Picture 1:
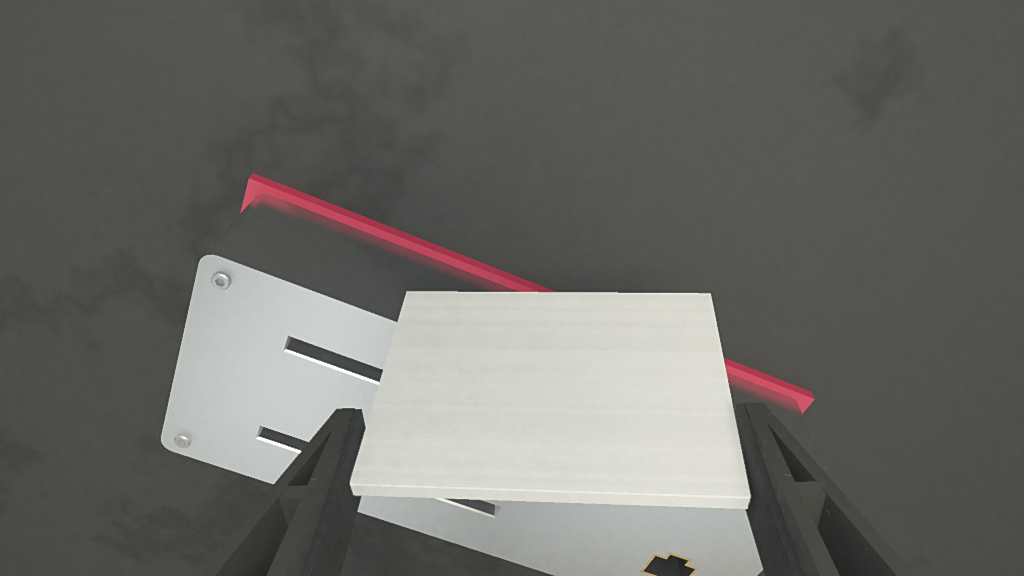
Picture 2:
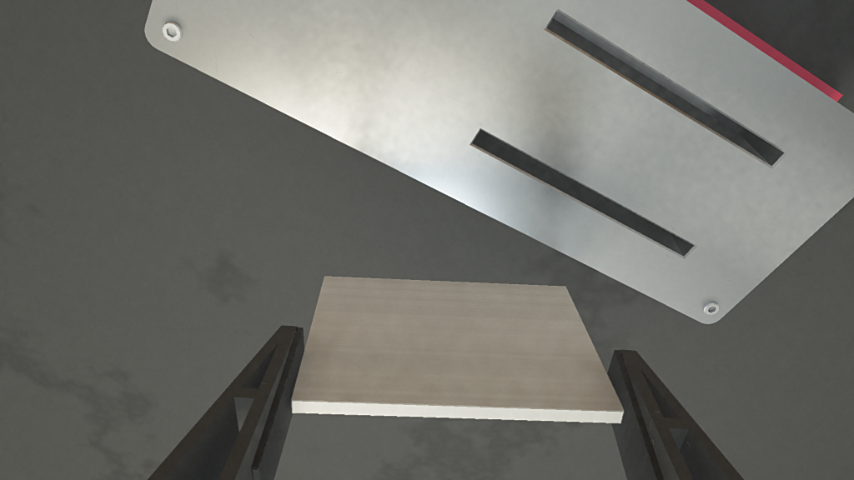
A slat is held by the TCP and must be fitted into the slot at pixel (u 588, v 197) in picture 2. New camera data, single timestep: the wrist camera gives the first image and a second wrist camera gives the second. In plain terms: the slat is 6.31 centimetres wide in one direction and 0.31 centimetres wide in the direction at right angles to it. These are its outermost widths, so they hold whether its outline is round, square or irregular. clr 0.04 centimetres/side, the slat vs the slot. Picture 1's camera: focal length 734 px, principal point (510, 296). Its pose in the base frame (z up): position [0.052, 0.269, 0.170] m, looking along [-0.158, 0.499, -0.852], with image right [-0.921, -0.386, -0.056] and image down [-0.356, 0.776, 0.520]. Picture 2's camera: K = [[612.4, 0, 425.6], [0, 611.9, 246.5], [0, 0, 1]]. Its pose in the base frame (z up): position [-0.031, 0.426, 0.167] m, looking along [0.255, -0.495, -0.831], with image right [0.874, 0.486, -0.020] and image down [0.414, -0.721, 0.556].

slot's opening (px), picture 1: (418, 390)
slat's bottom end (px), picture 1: (555, 297)
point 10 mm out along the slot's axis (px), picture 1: (411, 419)
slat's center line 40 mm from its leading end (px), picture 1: (547, 450)
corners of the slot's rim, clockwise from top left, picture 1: (289, 337), (546, 429), (539, 440), (285, 350)
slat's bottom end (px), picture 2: (445, 286)
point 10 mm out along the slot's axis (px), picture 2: (597, 219)
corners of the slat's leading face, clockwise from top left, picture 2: (324, 275), (565, 286), (563, 296), (324, 286)
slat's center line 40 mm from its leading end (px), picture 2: (456, 381)
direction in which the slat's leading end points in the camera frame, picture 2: [-0.02, -0.43, 0.90]
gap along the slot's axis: 3 mm
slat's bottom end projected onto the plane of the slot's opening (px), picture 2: (445, 279)
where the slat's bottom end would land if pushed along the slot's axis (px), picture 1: (555, 289)
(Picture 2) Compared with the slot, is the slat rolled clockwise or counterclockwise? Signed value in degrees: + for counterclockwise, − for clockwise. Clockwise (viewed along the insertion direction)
26
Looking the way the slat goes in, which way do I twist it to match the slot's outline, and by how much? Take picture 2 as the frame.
Clockwise, 26°
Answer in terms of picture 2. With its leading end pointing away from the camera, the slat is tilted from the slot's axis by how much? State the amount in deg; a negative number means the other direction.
8
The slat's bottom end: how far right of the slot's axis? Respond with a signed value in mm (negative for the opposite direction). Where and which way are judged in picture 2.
-39
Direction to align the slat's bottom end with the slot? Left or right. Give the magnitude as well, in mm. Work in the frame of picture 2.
right, 39 mm
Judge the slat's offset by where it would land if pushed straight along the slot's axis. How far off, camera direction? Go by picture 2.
17 mm too far from the camera.
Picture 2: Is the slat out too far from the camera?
Yes
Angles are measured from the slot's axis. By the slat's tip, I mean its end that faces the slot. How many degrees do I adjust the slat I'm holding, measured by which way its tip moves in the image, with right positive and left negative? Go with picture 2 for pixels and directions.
4°
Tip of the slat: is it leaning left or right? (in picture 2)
Left.
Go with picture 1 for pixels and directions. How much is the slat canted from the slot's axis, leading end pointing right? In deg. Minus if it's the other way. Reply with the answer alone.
0
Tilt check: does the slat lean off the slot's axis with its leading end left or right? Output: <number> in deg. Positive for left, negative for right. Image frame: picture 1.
0
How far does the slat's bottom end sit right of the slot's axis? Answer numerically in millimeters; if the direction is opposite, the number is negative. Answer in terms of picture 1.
27
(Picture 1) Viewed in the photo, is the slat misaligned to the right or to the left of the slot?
Right
